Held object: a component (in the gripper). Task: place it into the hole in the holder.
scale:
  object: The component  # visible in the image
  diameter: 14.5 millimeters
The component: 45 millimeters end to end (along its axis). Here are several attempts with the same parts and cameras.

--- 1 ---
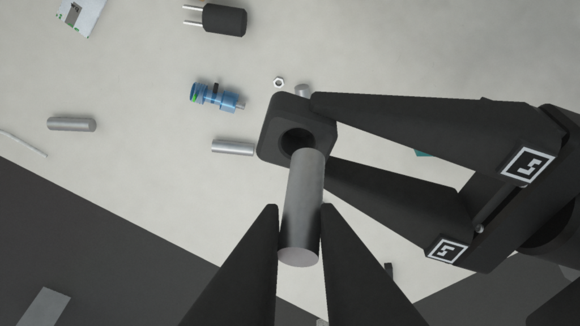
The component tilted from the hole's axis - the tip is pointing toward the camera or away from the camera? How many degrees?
Toward, 12°
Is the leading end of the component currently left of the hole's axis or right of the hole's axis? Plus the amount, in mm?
Right, 5 mm
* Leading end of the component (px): [308, 159]
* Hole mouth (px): [298, 144]

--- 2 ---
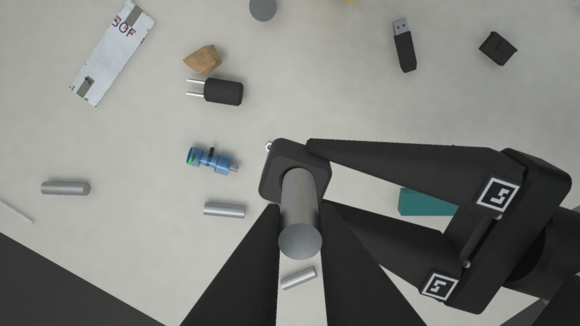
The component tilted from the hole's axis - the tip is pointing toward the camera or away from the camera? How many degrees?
0°
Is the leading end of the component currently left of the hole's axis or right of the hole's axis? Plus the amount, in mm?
Right, 1 mm
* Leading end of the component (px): [298, 182]
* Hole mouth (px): [297, 181]

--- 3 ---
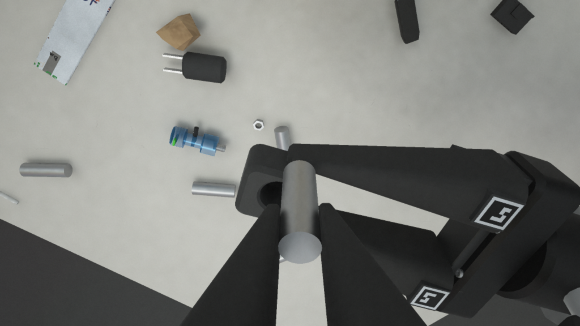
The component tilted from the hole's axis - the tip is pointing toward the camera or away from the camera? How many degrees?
0°
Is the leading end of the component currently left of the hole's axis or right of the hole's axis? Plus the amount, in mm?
Right, 10 mm
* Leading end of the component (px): [299, 174]
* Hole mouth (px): [276, 197]

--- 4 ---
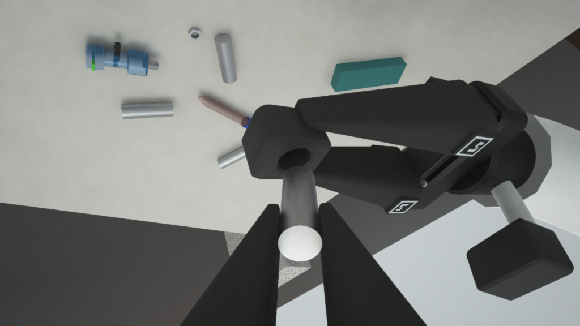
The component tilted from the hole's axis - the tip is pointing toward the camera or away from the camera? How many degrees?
Away, 34°
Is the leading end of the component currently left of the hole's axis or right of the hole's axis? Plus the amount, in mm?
Left, 2 mm
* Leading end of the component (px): [298, 180]
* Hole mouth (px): [295, 161]

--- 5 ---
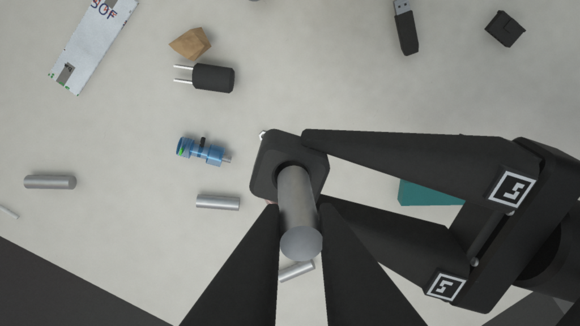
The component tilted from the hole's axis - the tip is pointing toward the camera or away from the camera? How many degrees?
0°
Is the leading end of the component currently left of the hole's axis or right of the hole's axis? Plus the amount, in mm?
Right, 1 mm
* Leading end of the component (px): [293, 180]
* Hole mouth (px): [291, 177]

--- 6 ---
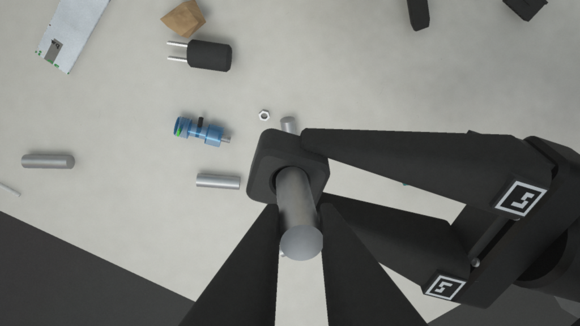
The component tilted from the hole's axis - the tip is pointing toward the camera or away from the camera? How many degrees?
Away, 8°
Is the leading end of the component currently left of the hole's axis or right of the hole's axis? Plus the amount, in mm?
Right, 1 mm
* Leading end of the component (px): [291, 181]
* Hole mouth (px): [289, 183]

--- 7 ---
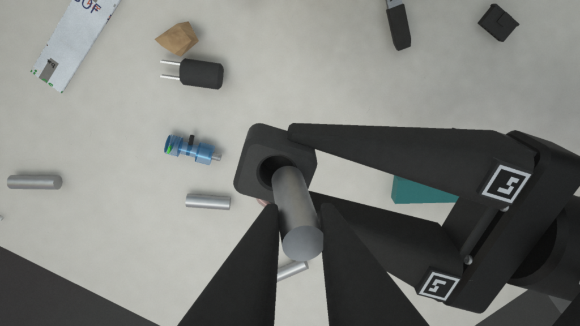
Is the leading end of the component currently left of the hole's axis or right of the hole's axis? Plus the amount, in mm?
Right, 5 mm
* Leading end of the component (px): [287, 180]
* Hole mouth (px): [277, 173]

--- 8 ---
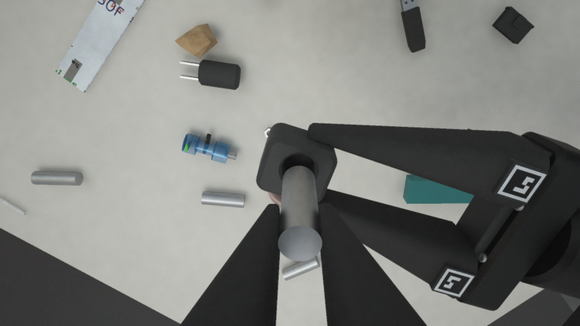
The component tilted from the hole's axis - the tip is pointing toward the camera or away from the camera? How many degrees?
0°
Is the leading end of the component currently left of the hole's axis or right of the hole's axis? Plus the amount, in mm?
0 mm
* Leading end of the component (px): [298, 180]
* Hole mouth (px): [298, 171]
